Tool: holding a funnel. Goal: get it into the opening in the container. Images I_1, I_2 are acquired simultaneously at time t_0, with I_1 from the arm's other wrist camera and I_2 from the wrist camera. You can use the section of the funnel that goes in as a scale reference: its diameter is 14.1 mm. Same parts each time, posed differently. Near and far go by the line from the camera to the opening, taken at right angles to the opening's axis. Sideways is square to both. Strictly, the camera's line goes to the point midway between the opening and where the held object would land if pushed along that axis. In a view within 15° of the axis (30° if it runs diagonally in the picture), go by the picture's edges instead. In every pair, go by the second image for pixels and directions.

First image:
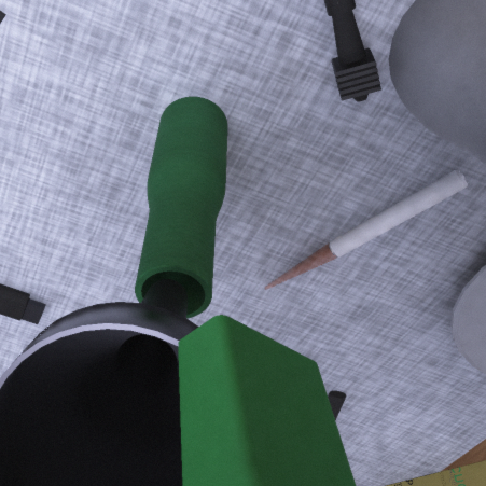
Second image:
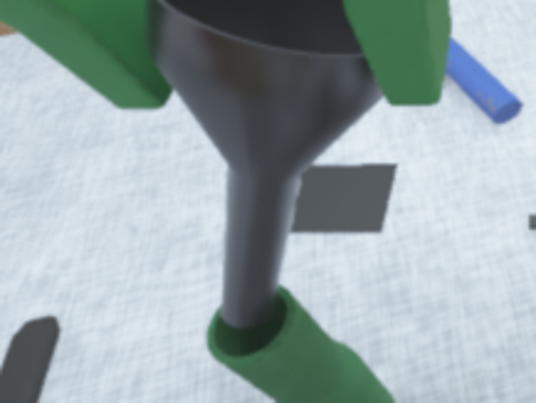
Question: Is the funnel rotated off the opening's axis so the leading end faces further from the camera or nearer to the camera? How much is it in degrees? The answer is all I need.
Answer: Further, 9°
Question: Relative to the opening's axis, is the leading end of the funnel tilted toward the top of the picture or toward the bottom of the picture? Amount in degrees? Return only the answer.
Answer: Down, 29°
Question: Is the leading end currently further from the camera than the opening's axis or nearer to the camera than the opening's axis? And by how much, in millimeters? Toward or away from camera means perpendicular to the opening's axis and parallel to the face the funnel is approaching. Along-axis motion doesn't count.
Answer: Further, 1.0 mm
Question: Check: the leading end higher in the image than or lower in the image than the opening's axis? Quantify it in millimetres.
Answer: Higher, 1.4 mm
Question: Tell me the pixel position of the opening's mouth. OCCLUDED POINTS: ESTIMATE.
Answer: (250, 320)

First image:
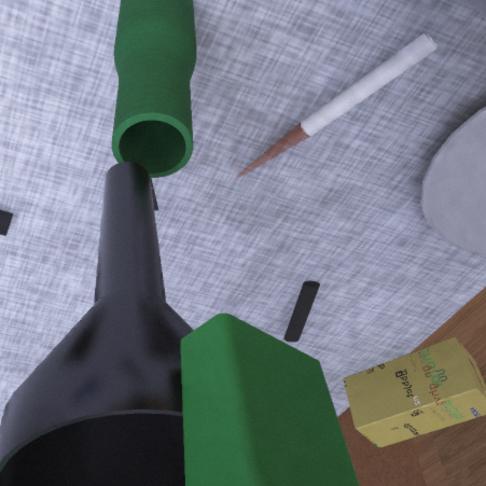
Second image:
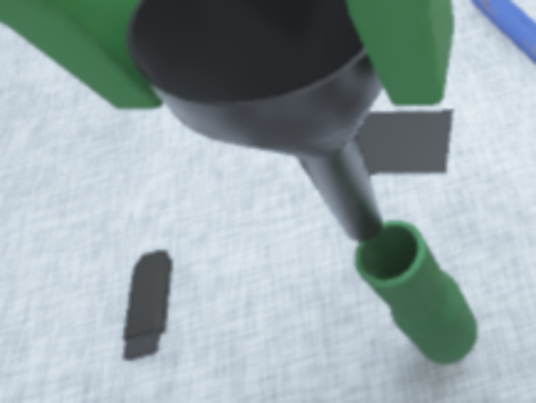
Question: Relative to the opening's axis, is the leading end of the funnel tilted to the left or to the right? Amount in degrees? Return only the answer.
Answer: Left, 5°
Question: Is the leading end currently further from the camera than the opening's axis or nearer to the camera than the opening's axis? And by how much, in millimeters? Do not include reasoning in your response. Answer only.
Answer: Further, 6.1 mm
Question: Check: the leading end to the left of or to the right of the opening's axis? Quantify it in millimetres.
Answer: Left, 1.2 mm
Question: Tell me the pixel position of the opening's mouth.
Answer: (389, 251)
